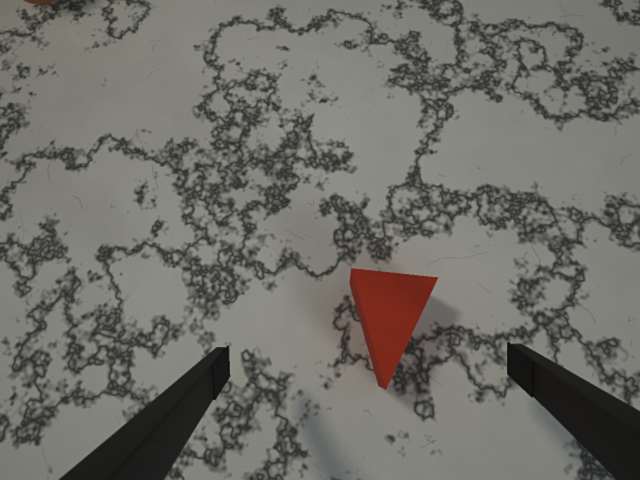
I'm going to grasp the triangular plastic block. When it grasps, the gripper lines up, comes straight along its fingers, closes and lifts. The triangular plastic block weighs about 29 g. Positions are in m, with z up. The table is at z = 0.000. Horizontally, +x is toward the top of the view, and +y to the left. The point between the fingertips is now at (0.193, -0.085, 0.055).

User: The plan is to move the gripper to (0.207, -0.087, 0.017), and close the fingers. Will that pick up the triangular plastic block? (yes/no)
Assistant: yes

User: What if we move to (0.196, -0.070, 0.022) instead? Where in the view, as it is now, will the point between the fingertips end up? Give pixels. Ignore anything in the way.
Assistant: (329, 352)

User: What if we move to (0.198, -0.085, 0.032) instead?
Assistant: (365, 348)

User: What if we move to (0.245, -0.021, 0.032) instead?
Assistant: (219, 240)

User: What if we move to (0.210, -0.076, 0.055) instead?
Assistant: (342, 312)

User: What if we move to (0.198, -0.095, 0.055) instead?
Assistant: (395, 345)

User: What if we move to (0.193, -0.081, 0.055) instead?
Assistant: (355, 359)
